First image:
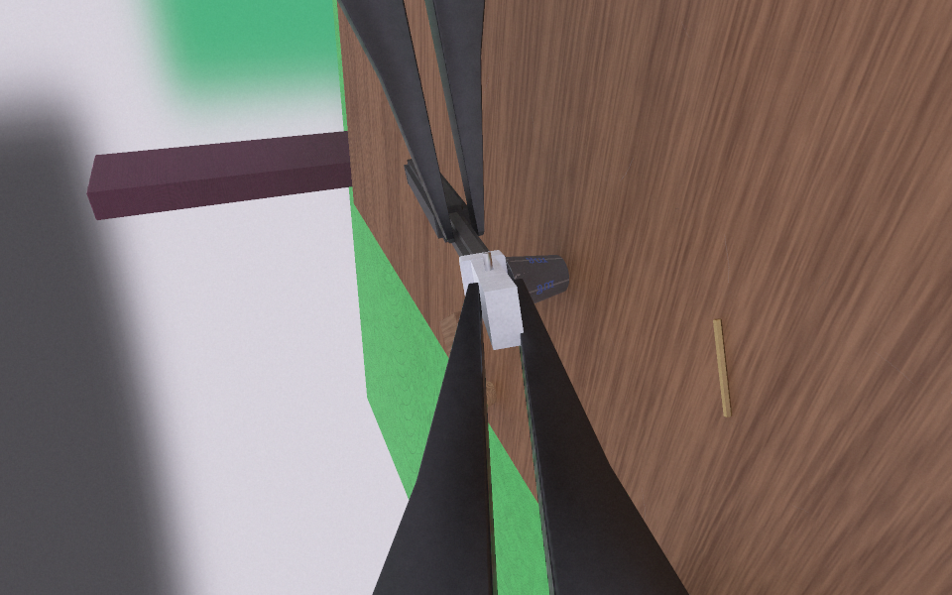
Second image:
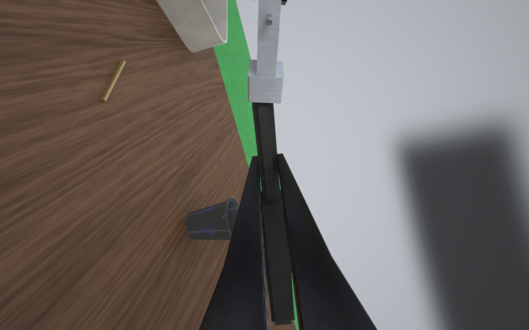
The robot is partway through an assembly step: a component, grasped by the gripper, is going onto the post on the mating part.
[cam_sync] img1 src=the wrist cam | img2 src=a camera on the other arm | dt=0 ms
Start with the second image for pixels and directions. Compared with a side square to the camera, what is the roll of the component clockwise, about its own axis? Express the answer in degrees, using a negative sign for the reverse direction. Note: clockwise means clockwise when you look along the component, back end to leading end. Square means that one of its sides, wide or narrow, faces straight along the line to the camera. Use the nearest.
-1
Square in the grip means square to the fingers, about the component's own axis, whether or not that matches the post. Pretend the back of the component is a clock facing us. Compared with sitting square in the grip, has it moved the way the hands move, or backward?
It has moved backward, 4°.
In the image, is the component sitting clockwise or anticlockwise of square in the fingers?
anticlockwise
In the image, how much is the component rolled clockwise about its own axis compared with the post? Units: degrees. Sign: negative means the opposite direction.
3
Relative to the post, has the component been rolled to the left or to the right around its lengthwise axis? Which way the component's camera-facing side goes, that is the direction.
Left
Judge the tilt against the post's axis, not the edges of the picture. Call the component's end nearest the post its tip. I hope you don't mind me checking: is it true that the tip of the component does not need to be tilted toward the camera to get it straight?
No
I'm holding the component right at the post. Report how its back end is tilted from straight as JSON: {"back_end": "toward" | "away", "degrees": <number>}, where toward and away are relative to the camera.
{"back_end": "toward", "degrees": 15}
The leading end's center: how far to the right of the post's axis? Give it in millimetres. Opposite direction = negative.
1
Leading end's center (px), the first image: (482, 273)
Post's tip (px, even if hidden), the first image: (483, 268)
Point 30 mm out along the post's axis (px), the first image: (507, 304)
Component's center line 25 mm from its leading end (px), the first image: (489, 287)
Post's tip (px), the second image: (262, 102)
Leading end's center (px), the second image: (264, 93)
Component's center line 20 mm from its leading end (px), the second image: (266, 50)
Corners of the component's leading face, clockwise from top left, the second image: (249, 84), (280, 85), (281, 103), (247, 102)
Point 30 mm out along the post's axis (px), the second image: (255, 31)
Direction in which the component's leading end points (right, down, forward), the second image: [-0.04, 0.70, 0.71]
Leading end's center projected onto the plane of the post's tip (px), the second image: (265, 102)
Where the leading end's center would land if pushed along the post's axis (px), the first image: (479, 269)
